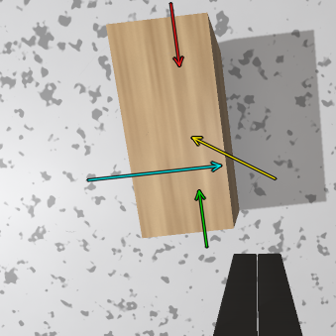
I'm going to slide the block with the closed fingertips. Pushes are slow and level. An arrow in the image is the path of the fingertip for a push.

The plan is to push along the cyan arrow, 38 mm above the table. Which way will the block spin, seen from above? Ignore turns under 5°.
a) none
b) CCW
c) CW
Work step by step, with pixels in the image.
The push goes from (88, 180) to (220, 165).
In the image, it goes mostly right.
The center of mass is at (185, 135).
The push's line passes below the center of mass.
Pushing right, below the center of mass, turns it counterclockwise.
Answer: b
